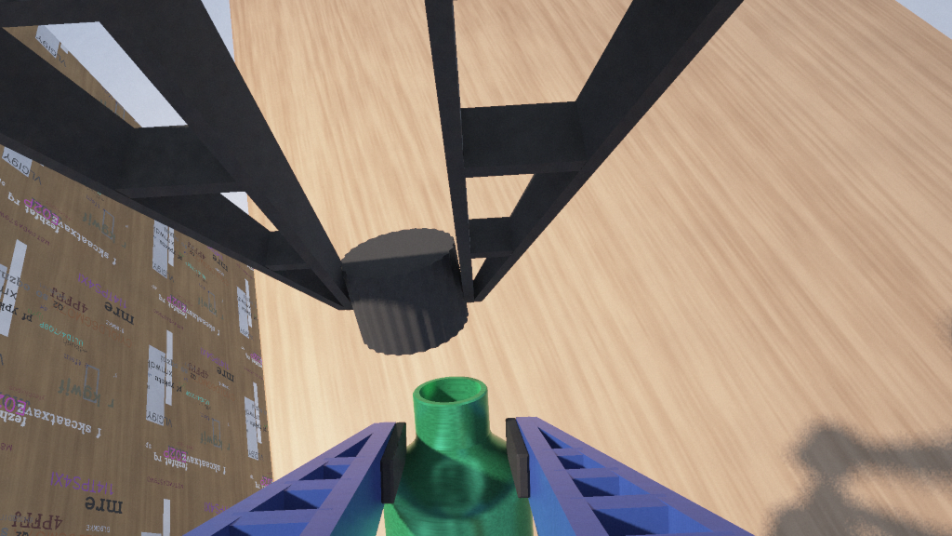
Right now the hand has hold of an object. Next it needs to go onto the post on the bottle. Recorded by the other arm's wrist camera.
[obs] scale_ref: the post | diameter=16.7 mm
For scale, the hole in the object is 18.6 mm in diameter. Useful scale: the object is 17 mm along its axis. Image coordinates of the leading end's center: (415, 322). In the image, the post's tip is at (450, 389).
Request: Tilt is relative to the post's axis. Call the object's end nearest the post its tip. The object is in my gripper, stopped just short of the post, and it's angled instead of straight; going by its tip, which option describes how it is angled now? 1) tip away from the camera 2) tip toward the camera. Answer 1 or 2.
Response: 1
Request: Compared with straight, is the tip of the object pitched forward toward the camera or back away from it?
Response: The tip is pitched back away from the camera.
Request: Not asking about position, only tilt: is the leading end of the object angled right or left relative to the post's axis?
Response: Right
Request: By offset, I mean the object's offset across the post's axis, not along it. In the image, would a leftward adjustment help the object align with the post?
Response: No
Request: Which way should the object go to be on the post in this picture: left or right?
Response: right
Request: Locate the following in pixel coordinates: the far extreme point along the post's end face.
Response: (448, 376)
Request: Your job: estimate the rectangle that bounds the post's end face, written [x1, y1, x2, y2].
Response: [412, 375, 487, 405]
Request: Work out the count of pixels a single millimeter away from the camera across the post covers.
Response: 1.7
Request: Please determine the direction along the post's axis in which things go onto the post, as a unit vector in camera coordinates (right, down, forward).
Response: [0.06, 0.99, 0.15]
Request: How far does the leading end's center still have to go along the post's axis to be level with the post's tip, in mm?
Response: 15.6 mm
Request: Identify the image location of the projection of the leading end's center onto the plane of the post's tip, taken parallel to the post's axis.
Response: (420, 390)
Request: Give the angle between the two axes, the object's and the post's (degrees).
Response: 18 deg
